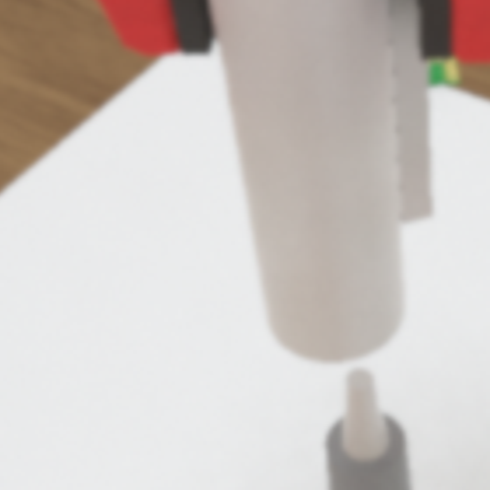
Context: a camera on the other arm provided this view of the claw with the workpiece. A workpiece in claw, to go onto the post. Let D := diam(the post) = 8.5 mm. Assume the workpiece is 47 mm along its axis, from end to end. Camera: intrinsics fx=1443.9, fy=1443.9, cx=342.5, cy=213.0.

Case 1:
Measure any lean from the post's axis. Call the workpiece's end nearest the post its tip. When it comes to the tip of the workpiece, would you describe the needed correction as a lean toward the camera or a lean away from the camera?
Toward
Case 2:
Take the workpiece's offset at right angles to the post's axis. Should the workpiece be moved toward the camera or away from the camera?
away from the camera
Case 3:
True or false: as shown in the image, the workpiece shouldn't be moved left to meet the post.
True
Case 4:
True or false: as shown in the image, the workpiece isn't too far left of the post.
False
